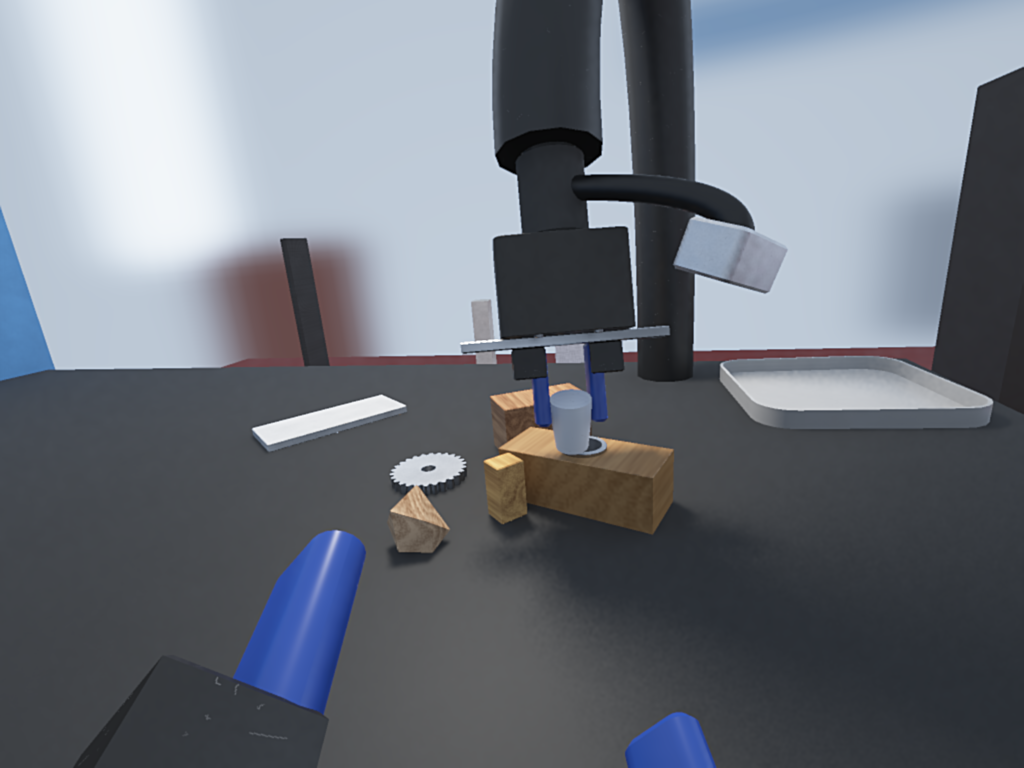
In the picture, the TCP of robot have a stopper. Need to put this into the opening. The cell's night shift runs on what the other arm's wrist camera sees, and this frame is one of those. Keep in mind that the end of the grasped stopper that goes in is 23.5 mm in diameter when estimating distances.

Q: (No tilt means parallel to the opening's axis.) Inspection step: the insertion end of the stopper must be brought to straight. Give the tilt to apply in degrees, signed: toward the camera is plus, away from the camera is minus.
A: 10°

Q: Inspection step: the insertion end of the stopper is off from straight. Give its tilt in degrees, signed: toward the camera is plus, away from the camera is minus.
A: -10°

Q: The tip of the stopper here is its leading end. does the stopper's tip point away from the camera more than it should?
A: yes

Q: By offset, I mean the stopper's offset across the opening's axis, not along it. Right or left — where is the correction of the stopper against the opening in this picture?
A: Right

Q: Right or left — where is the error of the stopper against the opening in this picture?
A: Left

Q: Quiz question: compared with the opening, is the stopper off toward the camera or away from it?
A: Toward it

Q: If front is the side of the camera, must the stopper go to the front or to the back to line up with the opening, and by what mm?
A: To the back, 9.6 mm.

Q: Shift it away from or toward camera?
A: Away
